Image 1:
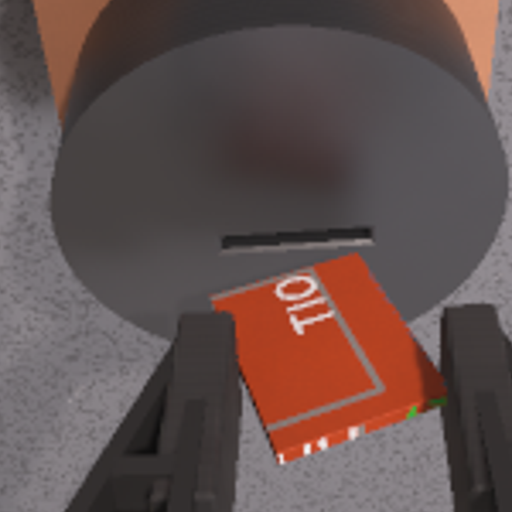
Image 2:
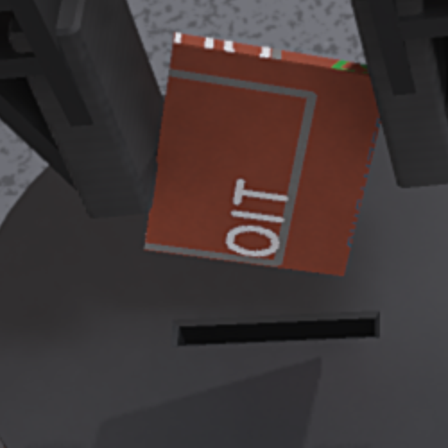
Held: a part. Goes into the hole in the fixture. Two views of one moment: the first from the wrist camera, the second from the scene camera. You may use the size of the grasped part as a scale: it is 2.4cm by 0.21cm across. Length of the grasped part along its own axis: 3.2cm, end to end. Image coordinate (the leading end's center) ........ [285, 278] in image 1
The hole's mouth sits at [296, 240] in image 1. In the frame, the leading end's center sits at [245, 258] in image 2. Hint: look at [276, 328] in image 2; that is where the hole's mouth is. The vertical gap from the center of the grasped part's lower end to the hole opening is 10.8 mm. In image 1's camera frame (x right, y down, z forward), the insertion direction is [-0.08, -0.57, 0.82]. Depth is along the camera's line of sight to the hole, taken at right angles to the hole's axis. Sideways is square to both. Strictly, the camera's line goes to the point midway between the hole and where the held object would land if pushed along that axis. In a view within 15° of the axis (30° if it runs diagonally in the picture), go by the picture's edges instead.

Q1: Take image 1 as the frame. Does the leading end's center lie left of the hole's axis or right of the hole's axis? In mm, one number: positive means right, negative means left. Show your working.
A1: Leading end at [285, 278], hole at [296, 240]
Gap along the axis ≈ 10.8 mm
Pushed straight in, it lands at [282, 227]
Its miss has a component of 12.7 px left
Scale that way ≈ 6.07 px/mm
Offset = 12.7 / 6.07 = 2.1 mm
Answer: -2.1

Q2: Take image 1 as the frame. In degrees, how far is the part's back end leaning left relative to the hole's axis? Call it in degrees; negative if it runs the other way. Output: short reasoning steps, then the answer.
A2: Leading end at [285, 278]
30 mm back along its center line: [361, 416]
If it were straight, that would be at [297, 459]
The difference has a component of 67.0 px right
At about 7.78 px/mm, that's 67.0 / 7.78 = 8.6 mm
Its back end leans asin(8.6 / 30) = 17° that way, so its leading end points left
Answer: -17

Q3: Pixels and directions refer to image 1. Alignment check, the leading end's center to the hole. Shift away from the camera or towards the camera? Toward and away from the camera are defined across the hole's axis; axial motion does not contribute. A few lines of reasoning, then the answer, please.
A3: Image 1: leading end at [285, 278], hole at [296, 240]
Image 2: leading end at [245, 258], hole at [276, 328]
Let g be the gap along the axis, d the offset away from image 1's camera, and s the offset to the right in image 1
s ≈ -2.1 mm
In image 1 it looks 5.6 mm out along the axis: 0.73 g + 0.68 d + 0.01 s = 5.6
In image 2 it looks 9.4 mm out along the axis: 0.57 g - 0.79 d - 0.21 s = 9.4
Solving: g = 10.9 mm, d = -3.5 mm
Answer: Away

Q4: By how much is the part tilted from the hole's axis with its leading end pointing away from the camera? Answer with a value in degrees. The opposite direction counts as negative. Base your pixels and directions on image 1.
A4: 11
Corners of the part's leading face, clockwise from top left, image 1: [210, 295], [356, 251], [357, 262], [211, 306]
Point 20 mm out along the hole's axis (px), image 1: [304, 340]
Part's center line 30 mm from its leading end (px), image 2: [281, 69]
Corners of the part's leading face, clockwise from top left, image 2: [145, 239], [343, 265], [343, 277], [144, 250]
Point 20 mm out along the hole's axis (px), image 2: [249, 235]
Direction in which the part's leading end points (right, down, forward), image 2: [-0.30, 0.69, 0.66]
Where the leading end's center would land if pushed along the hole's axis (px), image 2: [260, 307]

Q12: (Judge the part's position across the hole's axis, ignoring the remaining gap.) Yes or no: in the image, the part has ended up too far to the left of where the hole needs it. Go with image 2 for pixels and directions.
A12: Yes

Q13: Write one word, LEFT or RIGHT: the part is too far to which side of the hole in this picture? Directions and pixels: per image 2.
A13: LEFT
